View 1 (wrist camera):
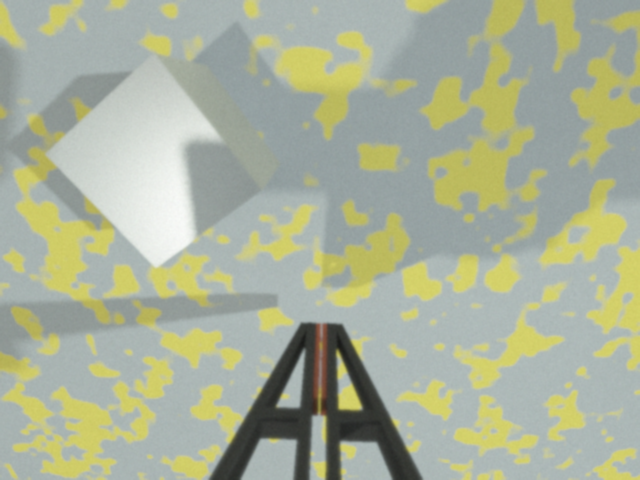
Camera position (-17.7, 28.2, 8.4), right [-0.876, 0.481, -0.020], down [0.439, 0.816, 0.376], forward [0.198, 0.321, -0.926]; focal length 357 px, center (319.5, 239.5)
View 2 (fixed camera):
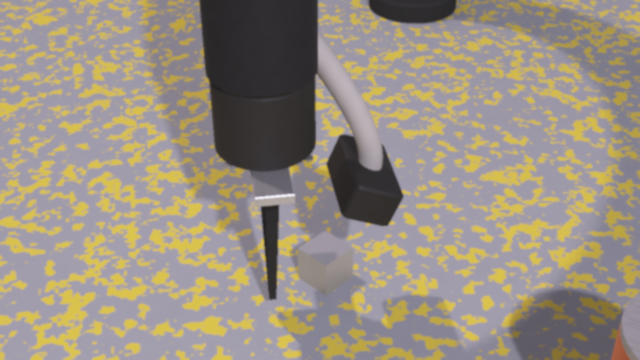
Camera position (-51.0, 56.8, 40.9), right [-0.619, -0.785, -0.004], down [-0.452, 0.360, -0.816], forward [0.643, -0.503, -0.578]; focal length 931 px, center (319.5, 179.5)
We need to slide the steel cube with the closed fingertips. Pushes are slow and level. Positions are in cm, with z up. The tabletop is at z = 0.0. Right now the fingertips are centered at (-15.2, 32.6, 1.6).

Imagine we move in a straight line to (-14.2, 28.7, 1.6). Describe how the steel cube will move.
It slides, and turns clockwise by about 25° (seen from above).

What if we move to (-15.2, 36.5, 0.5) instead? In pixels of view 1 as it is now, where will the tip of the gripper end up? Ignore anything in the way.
(385, 407)
